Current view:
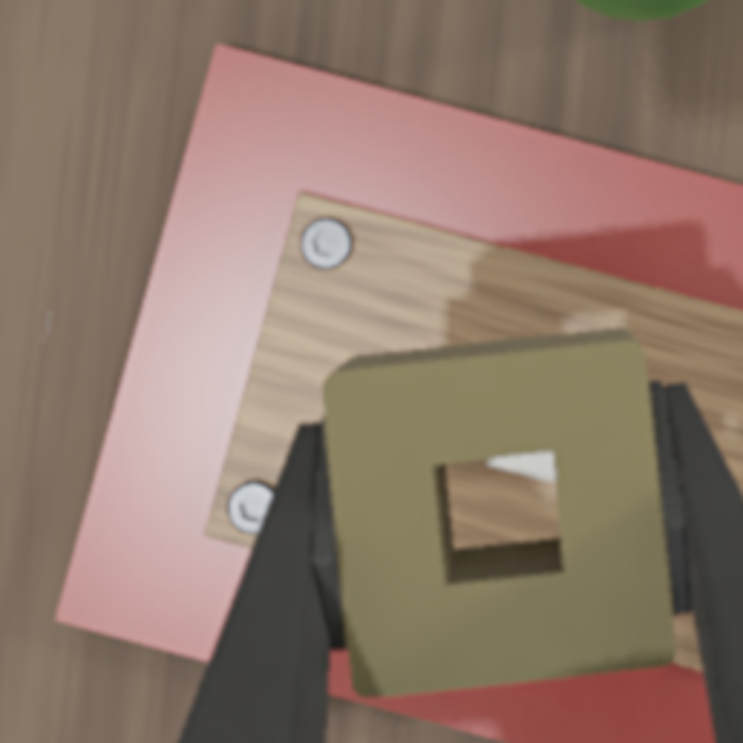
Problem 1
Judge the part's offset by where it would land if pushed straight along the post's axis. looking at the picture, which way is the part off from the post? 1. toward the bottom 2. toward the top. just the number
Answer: 2
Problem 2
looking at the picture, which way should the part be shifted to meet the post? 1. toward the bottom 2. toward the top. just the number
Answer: 1
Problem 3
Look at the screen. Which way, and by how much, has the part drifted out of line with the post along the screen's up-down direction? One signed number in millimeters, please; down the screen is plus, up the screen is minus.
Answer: -0.9 mm
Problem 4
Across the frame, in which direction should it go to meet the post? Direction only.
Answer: right
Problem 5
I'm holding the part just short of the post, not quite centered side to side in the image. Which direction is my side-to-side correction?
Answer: Rightward.
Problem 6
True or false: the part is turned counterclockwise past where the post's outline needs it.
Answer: True
